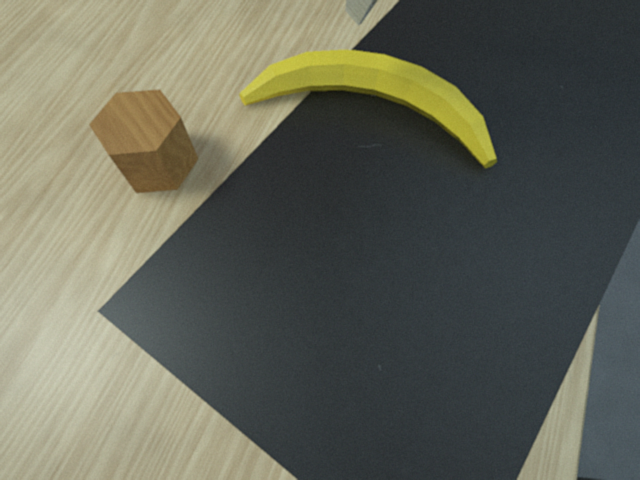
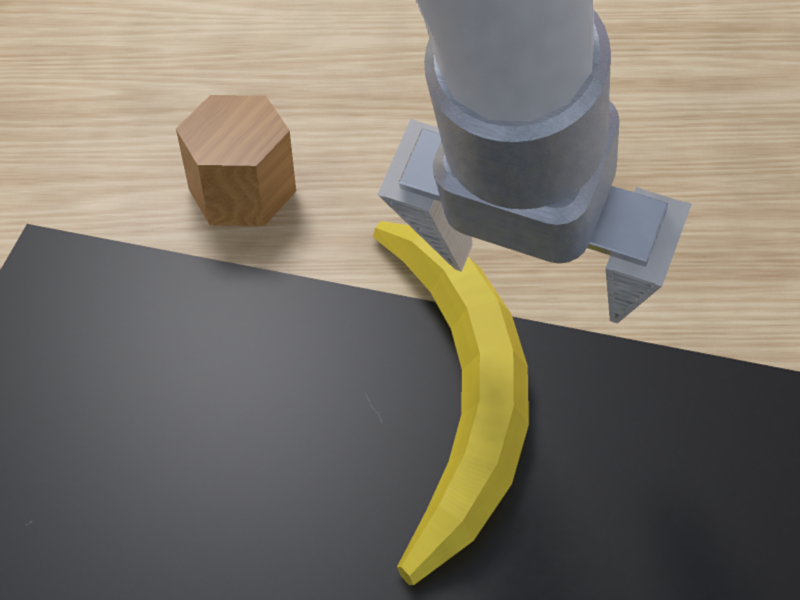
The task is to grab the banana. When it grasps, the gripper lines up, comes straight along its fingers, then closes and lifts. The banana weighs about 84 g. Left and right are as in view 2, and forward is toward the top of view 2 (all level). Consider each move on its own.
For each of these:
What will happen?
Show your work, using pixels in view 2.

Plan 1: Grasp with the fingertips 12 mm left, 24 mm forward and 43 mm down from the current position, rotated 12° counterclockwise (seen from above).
Open fingertips: (432, 289) and (573, 311)
Their height above the table: 24 mm
Way in: clear.
The fingers overlap it by 4 mm from their tips.
They meet a corner or a slope.
That's too steep for friction to hold.
Answer: It slips out of the fingers as they lift.

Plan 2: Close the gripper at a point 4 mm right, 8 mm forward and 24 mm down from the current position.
Open fingertips: (472, 279) and (613, 326)
Their height above the table: 43 mm
Way in: clear.
Between the pads: nothing. They close 16 mm short of it.
Answer: The fingers miss it, and close on air.

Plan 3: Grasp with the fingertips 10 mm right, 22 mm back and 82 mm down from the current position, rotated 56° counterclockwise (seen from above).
Open fingertips: (491, 465) and (605, 399)
Their height above the table: -15 mm
Way in: a finger hits the banana at (503, 439).
Answer: A finger hits the banana on the way in.

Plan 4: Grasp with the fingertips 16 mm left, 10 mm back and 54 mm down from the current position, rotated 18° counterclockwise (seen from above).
Open fingertips: (421, 369) and (567, 380)
Their height above the table: 13 mm
Way in: clear.
The fingers overlap it by 15 mm from their tips.
Width at the pads: 29 mm
Once gripped, the pads press on it about 5° from head-on.
Weight: about 84 g
Center of mass: (469, 371)
The pads can hold that.
Answer: It's held firmly, and lifts cleanly.

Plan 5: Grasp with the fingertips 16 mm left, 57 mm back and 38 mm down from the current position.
Open fingertips: (429, 420) and (577, 475)
Their height above the table: 30 mm
Way in: clear.
Between the pads: nothing. They close 3 mm short of it.
Answer: The fingers miss it, and close on air.
